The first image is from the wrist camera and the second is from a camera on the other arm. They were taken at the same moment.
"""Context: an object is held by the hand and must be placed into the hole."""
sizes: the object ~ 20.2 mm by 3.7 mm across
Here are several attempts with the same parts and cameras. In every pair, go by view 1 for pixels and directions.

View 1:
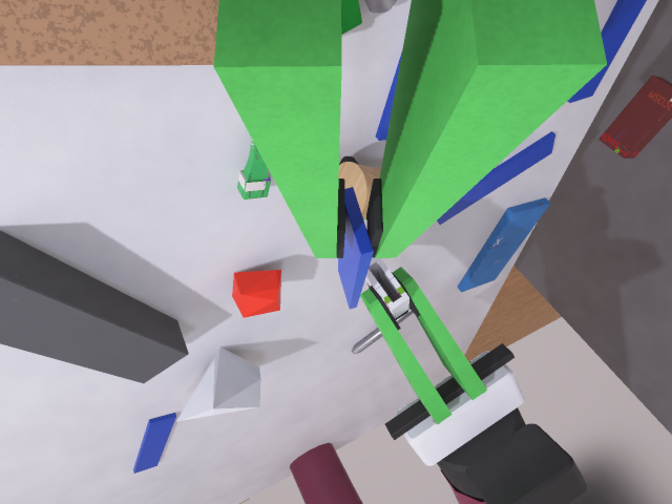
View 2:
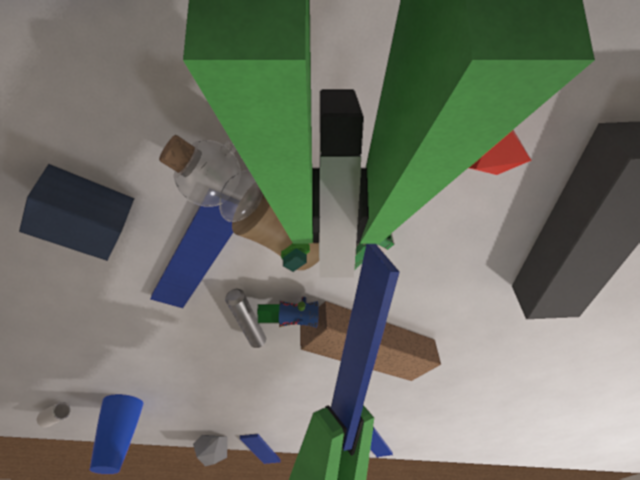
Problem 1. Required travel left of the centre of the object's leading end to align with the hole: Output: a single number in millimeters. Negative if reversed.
-18.2
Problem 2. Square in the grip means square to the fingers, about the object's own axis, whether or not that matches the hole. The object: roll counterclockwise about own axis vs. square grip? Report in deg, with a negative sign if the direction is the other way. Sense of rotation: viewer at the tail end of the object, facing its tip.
16
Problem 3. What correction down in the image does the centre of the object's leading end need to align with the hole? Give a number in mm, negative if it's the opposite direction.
-4.1
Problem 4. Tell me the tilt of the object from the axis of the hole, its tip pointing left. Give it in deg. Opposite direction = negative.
9
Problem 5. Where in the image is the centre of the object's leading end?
(347, 288)
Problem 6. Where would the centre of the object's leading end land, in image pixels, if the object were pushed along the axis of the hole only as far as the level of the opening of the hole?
(348, 291)

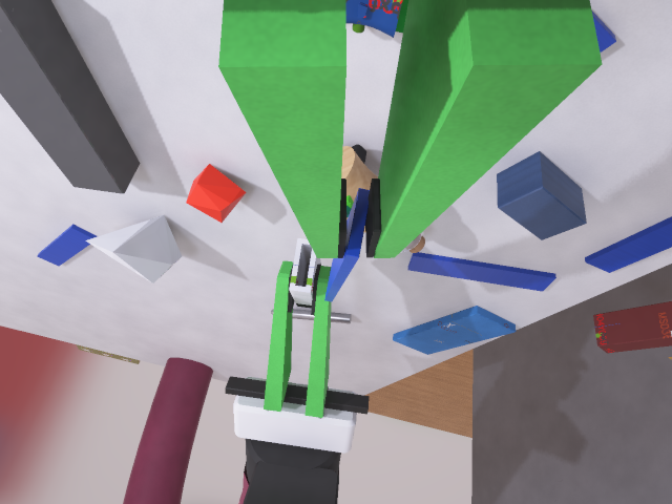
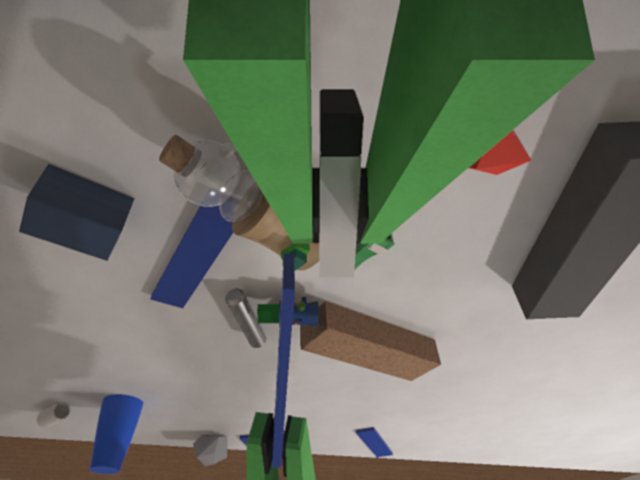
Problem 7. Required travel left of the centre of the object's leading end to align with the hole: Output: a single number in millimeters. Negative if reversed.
14.2
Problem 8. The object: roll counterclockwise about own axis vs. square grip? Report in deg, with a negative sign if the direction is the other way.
-11
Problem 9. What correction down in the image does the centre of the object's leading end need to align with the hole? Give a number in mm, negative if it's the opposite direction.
-8.9
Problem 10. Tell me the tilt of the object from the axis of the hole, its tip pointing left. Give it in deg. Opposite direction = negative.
5
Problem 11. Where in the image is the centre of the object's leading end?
(332, 281)
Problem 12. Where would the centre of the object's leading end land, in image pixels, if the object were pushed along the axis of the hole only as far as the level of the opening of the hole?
(332, 282)

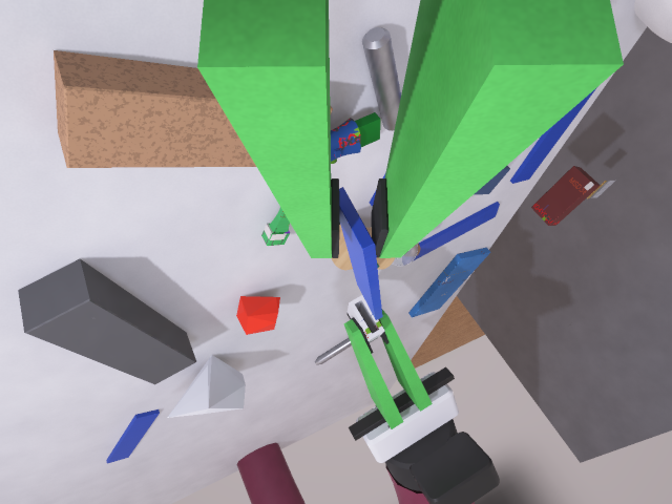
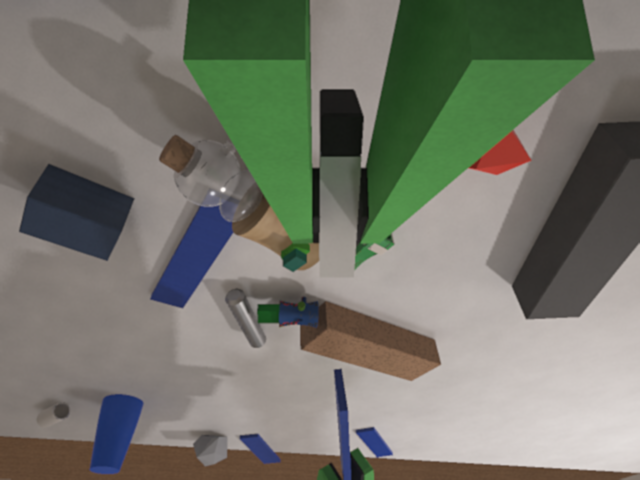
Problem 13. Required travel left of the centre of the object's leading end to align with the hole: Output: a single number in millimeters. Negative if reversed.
-3.7
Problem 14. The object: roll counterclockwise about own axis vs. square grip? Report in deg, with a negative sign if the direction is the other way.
25
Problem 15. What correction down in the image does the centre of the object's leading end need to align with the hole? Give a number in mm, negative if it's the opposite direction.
-2.1
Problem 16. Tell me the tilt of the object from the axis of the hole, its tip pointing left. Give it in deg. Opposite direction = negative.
-7
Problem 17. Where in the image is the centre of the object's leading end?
(369, 300)
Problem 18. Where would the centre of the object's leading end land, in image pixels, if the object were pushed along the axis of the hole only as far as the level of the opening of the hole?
(361, 320)

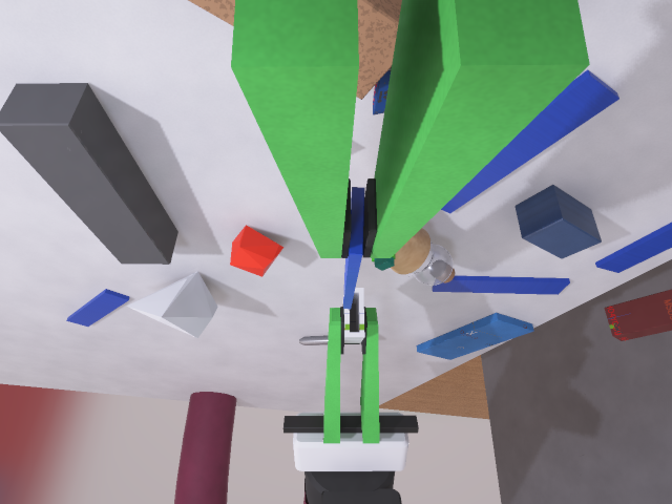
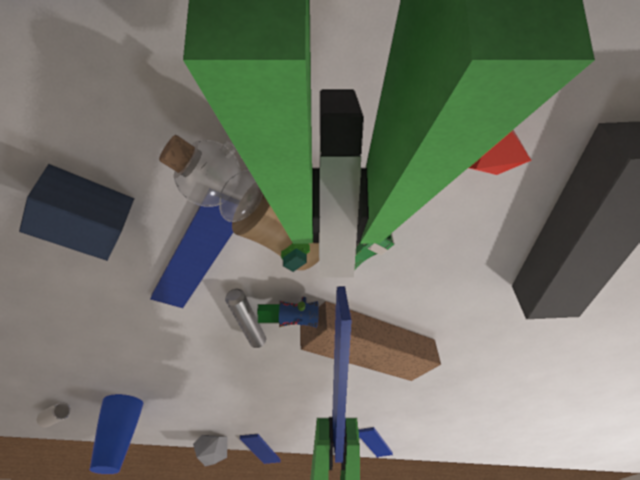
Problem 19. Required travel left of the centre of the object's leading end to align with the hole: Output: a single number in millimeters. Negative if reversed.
-4.4
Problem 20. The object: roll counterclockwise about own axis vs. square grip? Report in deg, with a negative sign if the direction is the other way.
-3
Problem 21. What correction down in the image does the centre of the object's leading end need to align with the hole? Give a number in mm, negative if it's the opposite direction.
7.4
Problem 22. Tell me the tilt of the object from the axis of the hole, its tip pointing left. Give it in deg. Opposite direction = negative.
0
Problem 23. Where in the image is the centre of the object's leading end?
(347, 288)
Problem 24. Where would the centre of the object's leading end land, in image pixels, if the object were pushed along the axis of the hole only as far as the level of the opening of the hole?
(346, 298)
